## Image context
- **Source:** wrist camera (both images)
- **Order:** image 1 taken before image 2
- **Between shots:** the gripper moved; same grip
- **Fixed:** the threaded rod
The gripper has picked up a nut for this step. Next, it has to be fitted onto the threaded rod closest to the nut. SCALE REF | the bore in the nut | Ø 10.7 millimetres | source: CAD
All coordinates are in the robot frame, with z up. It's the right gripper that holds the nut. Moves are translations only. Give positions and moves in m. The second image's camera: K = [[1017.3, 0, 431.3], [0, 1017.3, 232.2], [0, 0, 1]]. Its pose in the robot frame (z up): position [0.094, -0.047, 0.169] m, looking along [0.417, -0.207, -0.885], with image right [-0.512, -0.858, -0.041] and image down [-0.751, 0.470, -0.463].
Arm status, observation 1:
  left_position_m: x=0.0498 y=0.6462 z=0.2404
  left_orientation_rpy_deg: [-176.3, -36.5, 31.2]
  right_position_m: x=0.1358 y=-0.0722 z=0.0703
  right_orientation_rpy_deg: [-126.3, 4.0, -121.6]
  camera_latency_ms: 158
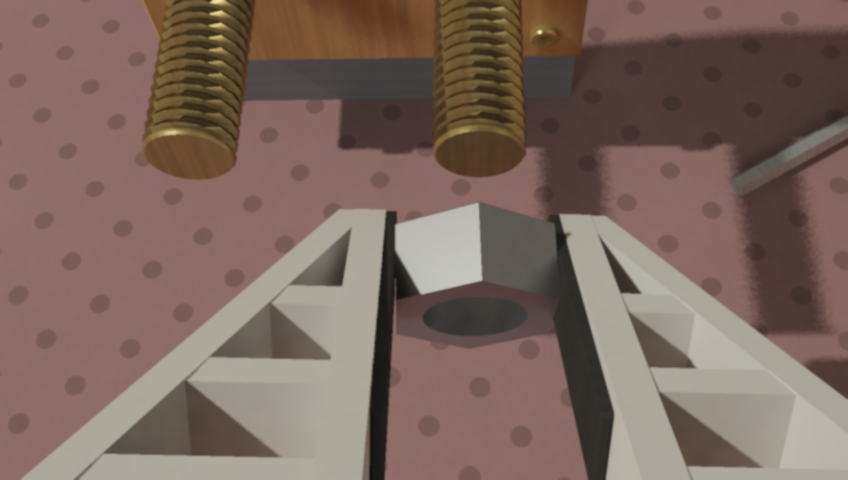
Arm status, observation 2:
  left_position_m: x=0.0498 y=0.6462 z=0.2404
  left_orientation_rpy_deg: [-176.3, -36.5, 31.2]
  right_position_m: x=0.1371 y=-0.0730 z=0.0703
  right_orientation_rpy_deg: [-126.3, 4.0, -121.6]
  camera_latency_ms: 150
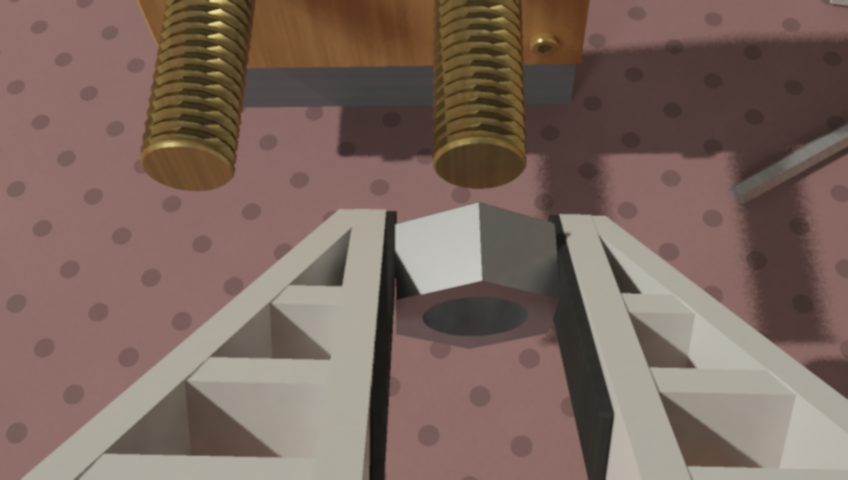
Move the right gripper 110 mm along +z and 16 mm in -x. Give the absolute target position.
x=0.1211 y=-0.0730 z=0.1803

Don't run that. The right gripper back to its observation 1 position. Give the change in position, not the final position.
x=-0.0013 y=0.0008 z=0.0000
